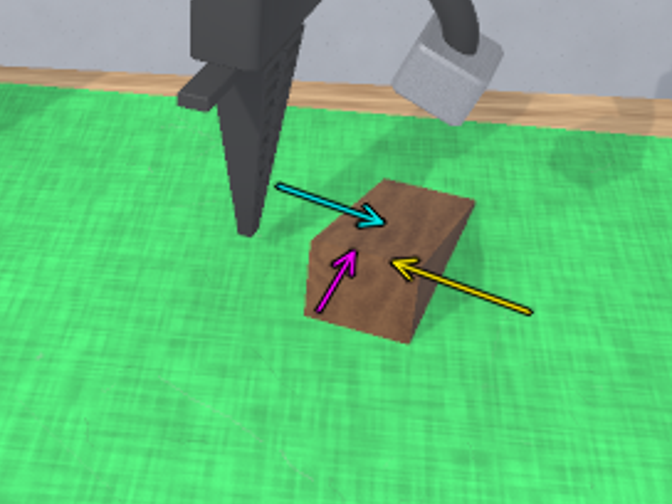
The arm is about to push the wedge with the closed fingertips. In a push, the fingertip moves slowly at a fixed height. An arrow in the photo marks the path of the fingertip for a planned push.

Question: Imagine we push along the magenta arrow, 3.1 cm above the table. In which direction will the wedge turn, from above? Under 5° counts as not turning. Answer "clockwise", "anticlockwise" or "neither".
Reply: neither
